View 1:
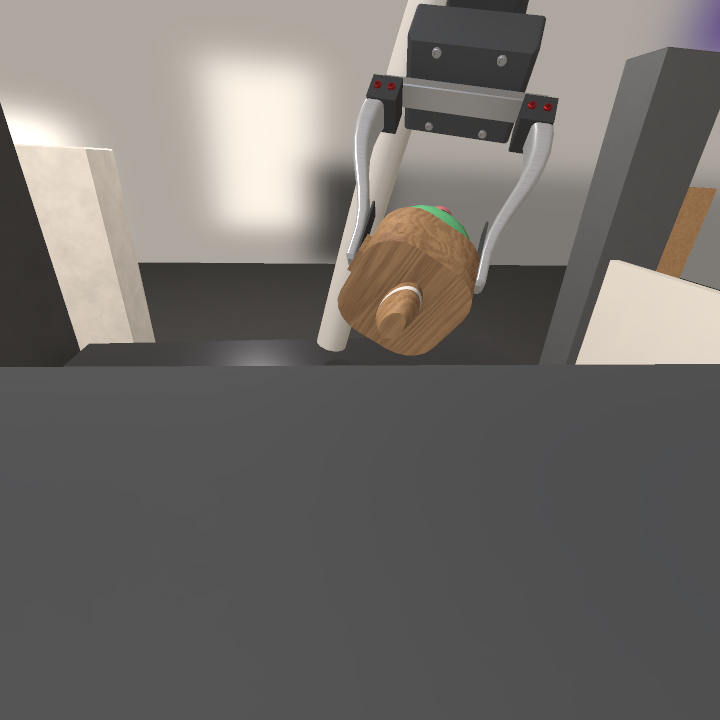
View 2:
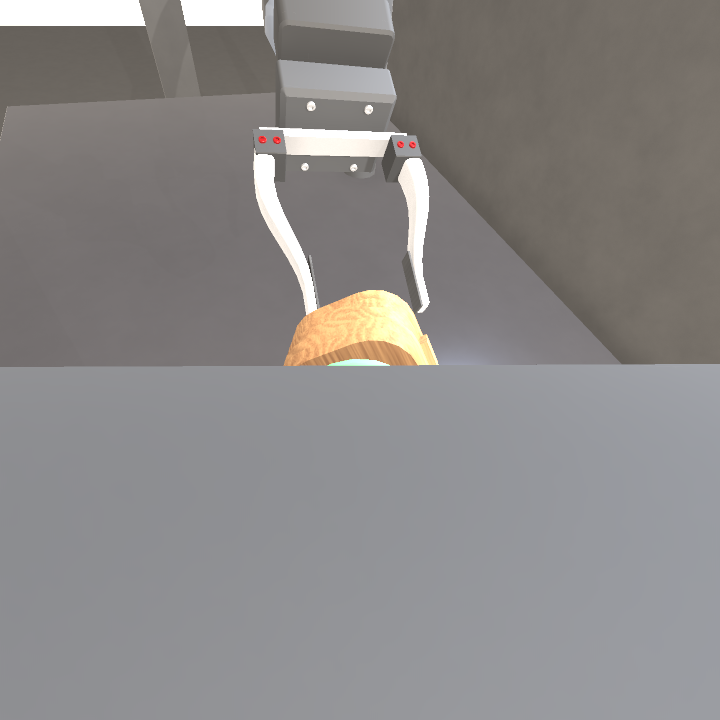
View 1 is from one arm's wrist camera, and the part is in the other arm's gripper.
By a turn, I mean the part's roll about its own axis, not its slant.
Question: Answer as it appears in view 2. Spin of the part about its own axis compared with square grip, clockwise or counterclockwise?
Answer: Counterclockwise
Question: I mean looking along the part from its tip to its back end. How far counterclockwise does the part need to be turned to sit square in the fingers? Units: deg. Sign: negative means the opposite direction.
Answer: 24
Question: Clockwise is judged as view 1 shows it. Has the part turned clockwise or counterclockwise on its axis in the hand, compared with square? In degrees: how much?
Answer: 24° clockwise
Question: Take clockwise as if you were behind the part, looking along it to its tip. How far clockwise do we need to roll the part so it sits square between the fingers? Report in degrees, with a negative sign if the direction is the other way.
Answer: 24
